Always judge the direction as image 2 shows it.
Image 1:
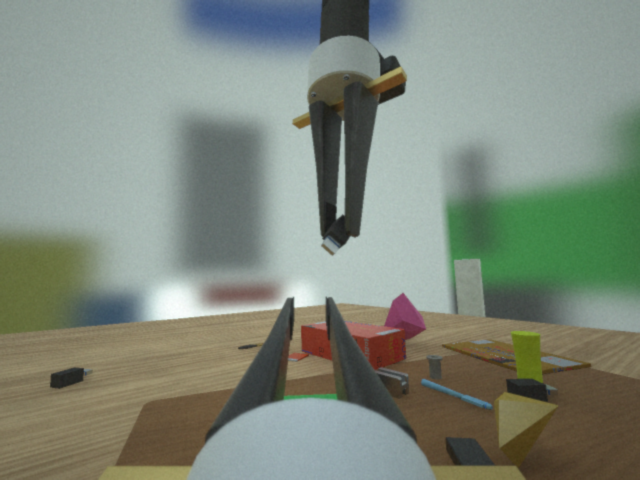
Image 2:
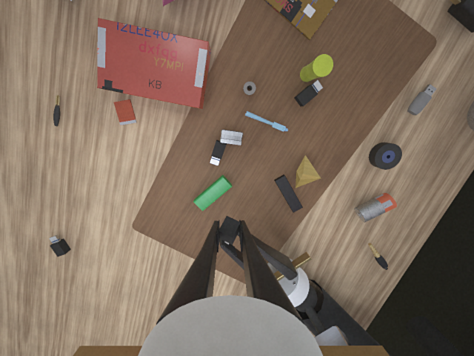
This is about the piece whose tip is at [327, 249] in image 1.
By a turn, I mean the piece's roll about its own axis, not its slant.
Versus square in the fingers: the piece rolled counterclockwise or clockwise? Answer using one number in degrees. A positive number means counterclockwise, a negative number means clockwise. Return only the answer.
-27

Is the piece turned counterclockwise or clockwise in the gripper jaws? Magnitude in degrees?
Clockwise, 27°
